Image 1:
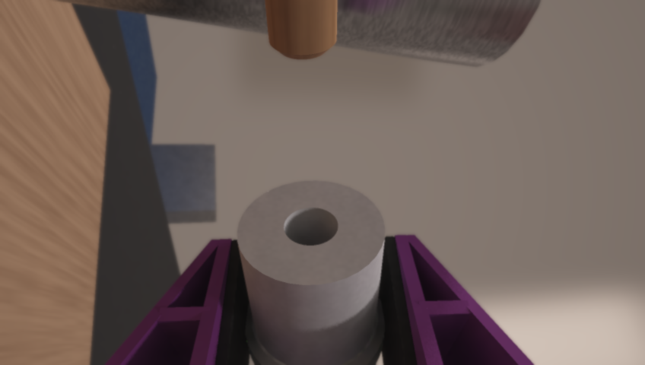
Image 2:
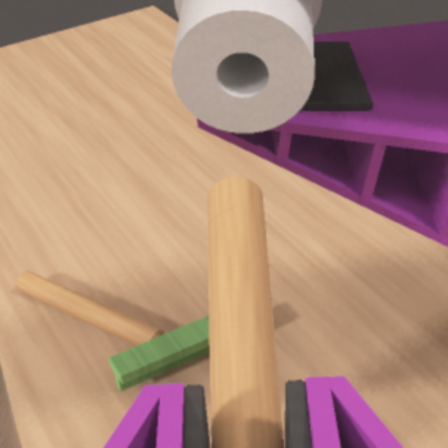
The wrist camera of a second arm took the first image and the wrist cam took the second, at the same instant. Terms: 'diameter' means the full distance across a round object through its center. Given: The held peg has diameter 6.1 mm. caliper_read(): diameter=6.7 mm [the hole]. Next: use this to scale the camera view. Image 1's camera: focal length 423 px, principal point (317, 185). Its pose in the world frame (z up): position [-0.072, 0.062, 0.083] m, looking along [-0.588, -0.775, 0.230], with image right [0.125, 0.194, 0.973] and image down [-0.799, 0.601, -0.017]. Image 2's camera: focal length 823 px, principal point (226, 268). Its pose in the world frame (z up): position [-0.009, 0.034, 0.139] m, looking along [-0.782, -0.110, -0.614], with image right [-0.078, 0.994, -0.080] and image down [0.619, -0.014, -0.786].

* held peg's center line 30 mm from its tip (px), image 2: (246, 431)
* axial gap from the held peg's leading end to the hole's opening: 22.3 mm
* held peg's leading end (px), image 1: (303, 48)
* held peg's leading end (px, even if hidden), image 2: (234, 192)
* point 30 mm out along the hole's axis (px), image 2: (231, 242)
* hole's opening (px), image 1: (311, 225)
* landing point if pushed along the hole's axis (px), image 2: (242, 75)
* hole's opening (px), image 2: (242, 75)
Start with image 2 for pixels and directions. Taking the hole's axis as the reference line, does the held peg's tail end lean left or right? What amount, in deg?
right, 5 degrees
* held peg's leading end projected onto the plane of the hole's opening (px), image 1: (310, 225)
